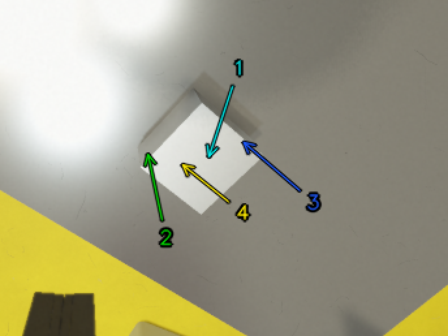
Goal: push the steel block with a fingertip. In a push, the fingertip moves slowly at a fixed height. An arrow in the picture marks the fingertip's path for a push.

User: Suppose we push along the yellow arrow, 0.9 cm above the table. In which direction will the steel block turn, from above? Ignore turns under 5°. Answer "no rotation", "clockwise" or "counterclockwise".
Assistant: clockwise
